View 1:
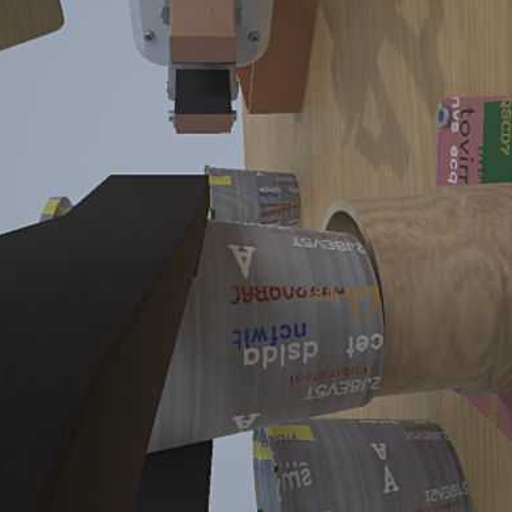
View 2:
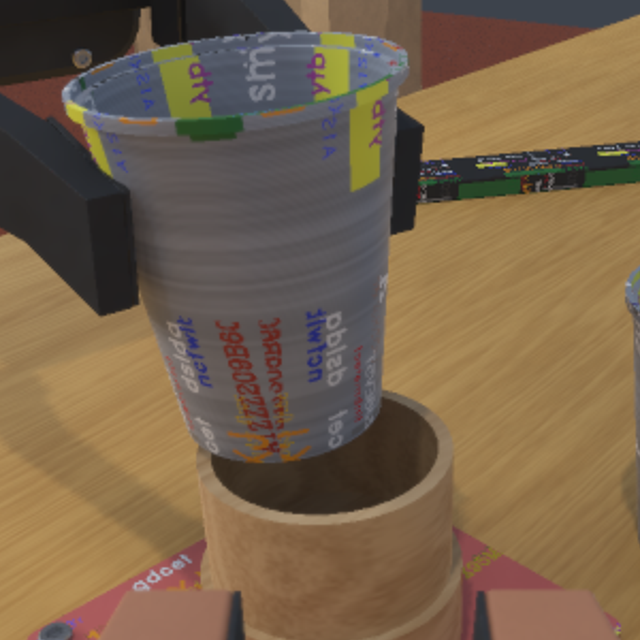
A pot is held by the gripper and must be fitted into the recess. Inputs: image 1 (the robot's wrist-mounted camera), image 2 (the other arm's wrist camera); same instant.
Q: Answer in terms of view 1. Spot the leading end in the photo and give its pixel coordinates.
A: [348, 316]

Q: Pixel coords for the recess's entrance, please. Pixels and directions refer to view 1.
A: [345, 295]

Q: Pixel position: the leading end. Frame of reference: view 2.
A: [283, 406]

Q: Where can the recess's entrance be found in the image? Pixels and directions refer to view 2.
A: [324, 446]

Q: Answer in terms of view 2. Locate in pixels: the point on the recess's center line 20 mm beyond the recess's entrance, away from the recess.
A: [318, 346]

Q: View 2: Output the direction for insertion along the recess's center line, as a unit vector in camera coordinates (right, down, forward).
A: [0.03, 0.87, 0.50]

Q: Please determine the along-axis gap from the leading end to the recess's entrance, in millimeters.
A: 3

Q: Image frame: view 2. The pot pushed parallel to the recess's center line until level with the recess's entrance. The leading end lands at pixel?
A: [284, 422]

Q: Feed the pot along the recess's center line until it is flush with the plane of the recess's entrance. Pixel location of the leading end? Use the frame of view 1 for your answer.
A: [363, 315]

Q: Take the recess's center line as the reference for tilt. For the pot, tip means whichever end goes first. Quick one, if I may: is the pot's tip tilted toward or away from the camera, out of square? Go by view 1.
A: Away

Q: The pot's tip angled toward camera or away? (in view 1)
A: away

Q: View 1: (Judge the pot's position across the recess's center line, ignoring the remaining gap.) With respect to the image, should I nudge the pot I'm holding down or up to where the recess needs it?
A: up

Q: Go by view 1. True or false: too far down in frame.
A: True

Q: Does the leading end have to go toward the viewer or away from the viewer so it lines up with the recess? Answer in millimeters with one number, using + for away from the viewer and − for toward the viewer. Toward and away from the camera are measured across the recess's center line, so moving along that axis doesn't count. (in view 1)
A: 10

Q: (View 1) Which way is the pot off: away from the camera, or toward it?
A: toward

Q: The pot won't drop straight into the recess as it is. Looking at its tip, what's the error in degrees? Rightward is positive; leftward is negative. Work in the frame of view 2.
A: +3°

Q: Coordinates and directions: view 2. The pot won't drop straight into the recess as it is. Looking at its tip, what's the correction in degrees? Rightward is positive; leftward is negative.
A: -3°
